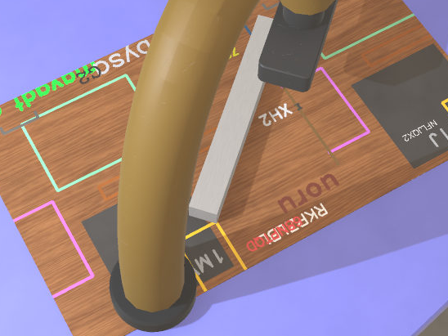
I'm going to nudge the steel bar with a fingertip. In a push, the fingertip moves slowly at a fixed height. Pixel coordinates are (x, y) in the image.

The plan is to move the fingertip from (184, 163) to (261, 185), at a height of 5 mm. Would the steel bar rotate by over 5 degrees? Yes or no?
Yes
